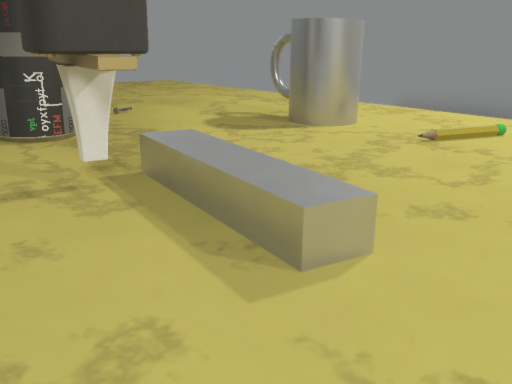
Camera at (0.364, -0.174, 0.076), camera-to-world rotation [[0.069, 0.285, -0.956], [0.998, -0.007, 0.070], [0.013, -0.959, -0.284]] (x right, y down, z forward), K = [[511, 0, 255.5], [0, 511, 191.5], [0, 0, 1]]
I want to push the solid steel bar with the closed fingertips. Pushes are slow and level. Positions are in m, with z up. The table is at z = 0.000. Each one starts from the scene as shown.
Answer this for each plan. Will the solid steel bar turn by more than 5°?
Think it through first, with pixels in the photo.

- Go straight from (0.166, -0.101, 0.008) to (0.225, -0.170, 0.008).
Center of mass: (230, 180)
Path: (393, 211) to (234, 278)
Looking along the push, its line passes 0.072 m left of the center of mass.
Pushing on the left turns it clockwise.
Answer: Yes.

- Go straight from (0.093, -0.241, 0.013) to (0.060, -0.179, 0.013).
Center of mass: (230, 180)
Path: (93, 160) to (211, 147)
Looking along the push, its line passes 0.065 m left of the center of mass.
Pushing on the left turns it clockwise.
Answer: Yes.
